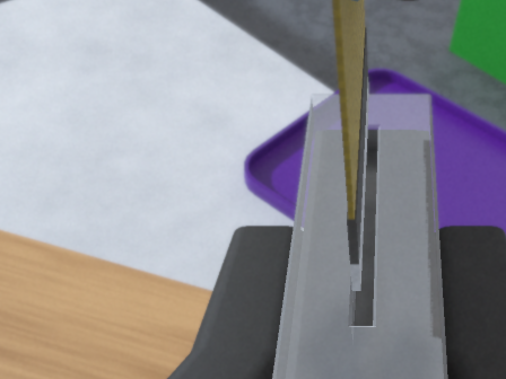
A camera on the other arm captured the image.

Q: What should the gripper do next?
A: It's lined up and straight, so push it straight in.
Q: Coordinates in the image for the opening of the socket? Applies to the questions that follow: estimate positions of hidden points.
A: (366, 212)
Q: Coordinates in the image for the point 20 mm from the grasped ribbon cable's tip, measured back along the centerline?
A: (353, 15)
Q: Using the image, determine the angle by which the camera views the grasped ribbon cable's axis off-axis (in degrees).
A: 45°
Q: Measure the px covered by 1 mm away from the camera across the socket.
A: 6.6
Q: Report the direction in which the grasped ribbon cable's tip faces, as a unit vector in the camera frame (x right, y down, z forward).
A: [0.00, 0.67, 0.74]
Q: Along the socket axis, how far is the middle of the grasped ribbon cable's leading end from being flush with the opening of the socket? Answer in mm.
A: 5.1 mm
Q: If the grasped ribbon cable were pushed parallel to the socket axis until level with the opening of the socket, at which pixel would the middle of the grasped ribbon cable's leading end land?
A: (363, 213)
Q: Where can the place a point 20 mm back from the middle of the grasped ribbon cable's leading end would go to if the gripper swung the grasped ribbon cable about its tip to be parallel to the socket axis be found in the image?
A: (352, 15)
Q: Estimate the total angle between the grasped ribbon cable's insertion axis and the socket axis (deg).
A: 0°
